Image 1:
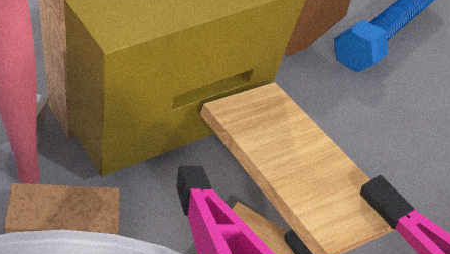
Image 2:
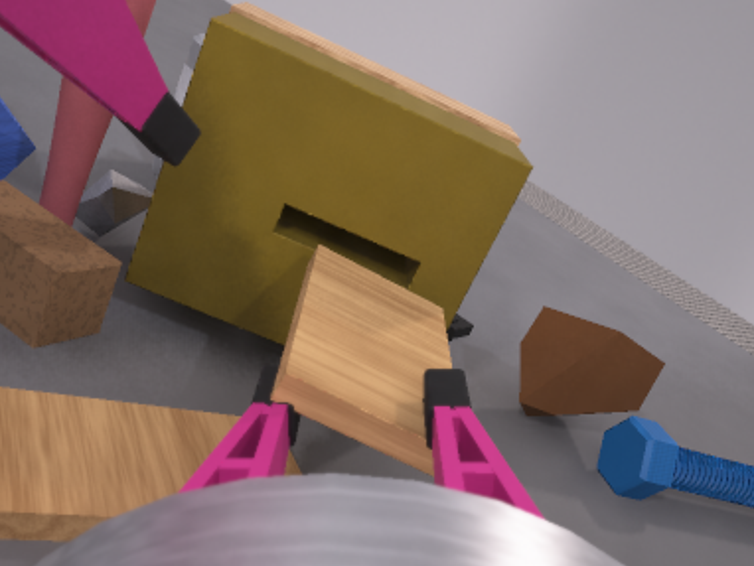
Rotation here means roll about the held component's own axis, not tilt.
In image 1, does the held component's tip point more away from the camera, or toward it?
away
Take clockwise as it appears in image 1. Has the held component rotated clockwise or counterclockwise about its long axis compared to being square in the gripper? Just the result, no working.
clockwise
